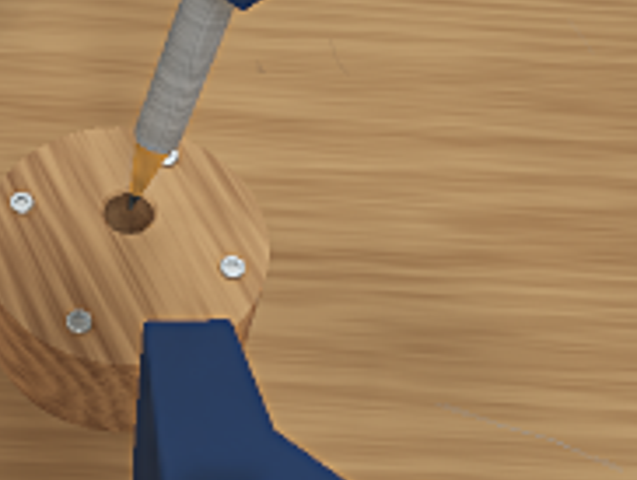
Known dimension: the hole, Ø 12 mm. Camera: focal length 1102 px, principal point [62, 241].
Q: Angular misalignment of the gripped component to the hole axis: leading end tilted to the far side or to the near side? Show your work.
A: If it were straight, the gripped component would be seen about 36° from end-on
It's seen about 46° from end-on
Its rear end leans 46 - 36 = 10° to the far side, so its leading end points to the near side
Answer: near side

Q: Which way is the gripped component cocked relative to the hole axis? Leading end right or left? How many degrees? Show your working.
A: Leading end at [129, 208]
50 mm back along its center line: [192, 42]
If it were straight, that would be at [144, 60]
The difference has a component of 46.9 px right
At about 4.98 px/mm, that's 46.9 / 4.98 = 9.4 mm
Its rear end leans asin(9.4 / 50) = 11° that way, so its leading end points left
Answer: 11° left

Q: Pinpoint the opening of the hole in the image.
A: [129, 211]

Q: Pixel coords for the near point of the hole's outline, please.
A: [127, 231]

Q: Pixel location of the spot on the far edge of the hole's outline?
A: [131, 191]

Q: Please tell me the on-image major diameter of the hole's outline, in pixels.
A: 50

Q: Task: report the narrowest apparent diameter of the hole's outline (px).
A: 41

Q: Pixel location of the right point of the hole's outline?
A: [154, 213]

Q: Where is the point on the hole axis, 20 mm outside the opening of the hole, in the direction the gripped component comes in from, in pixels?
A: [134, 157]

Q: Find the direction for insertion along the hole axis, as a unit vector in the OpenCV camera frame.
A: [-0.01, 0.57, 0.82]

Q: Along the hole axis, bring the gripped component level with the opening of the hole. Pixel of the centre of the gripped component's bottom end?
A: [129, 209]

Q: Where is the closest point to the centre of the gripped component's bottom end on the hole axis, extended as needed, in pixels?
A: [129, 210]
